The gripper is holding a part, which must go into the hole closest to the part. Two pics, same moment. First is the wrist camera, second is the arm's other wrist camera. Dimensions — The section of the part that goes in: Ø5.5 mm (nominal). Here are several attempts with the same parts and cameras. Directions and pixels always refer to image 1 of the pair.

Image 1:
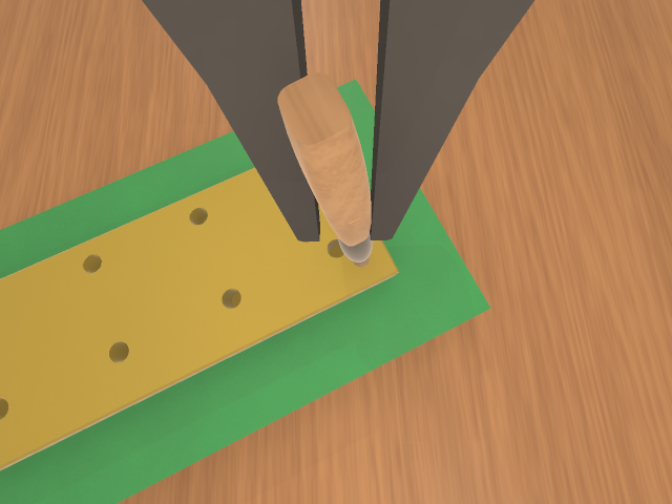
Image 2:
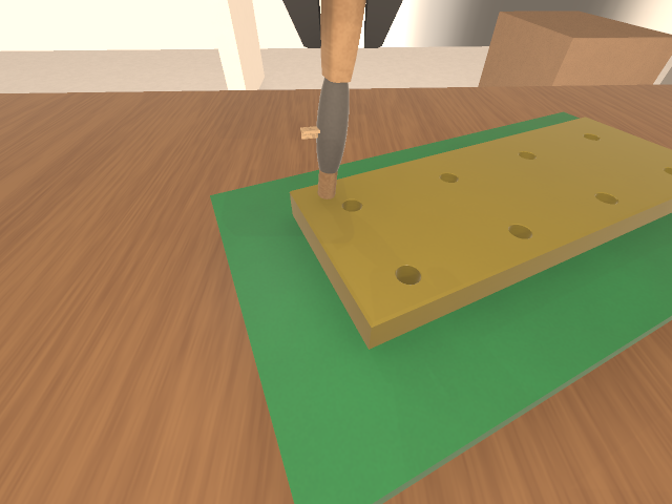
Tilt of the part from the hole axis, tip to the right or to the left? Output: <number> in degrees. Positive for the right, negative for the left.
6

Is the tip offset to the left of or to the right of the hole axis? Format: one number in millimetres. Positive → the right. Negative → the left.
8.1
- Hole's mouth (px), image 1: (336, 248)

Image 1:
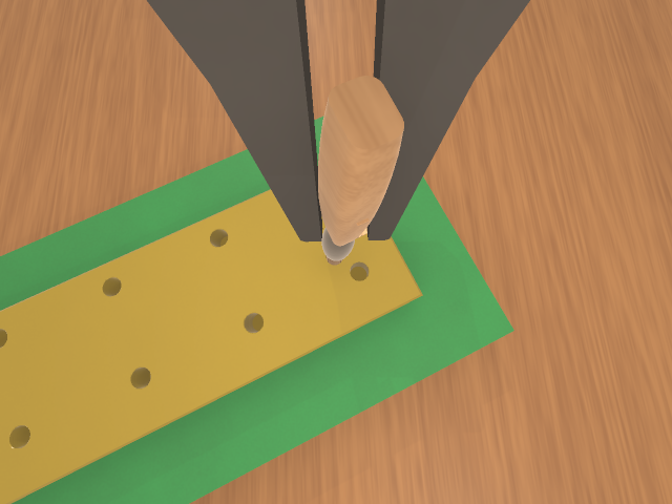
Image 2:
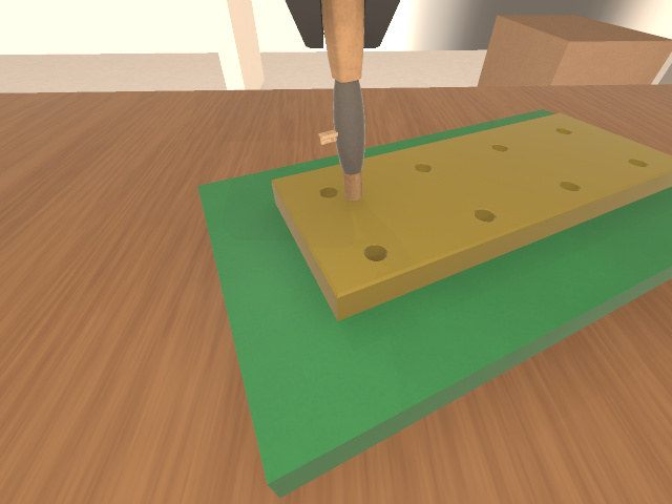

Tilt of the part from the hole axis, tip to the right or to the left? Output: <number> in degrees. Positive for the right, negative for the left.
-4

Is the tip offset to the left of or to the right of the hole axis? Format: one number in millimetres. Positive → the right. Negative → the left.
-8.1
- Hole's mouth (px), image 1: (359, 271)
